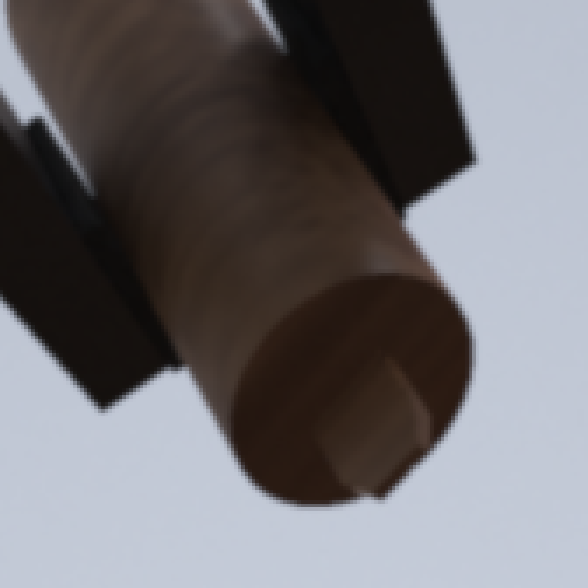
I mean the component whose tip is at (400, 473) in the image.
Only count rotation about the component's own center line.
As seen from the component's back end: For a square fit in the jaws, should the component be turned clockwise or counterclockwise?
Counterclockwise
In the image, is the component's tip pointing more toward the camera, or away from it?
Toward
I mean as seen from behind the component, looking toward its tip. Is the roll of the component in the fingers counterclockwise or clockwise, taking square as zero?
Clockwise
